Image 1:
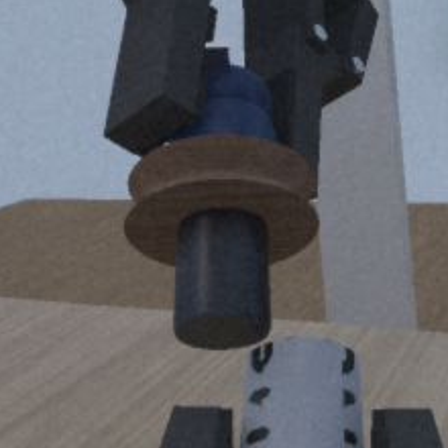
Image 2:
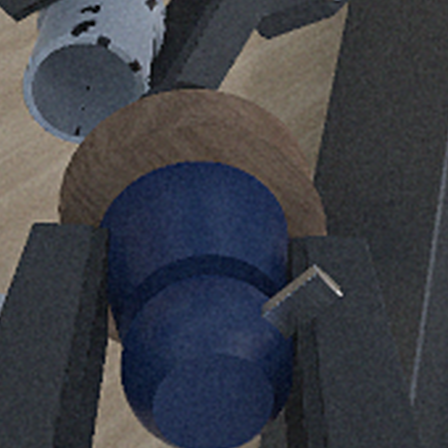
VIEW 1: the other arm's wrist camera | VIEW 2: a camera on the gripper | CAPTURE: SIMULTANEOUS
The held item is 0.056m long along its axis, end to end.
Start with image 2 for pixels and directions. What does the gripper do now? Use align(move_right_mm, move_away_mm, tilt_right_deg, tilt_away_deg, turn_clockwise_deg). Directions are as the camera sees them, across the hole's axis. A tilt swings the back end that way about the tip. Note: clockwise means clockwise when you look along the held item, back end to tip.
align(-15.9, -3.0, -6, 1, 0)

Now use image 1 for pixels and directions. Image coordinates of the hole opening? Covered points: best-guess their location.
[302, 361]

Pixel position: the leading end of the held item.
[222, 333]

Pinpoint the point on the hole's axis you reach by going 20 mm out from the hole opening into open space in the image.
[303, 263]

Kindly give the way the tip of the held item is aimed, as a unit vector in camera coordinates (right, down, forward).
[0.06, 0.78, -0.62]

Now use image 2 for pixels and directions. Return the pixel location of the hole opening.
[84, 91]

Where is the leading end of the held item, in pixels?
[176, 125]

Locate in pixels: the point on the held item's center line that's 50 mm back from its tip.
[208, 363]

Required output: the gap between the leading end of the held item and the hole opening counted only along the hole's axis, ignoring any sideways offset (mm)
1.4 mm

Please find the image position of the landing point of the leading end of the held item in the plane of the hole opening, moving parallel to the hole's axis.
[177, 121]

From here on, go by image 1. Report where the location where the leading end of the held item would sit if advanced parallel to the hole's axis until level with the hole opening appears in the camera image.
[221, 341]
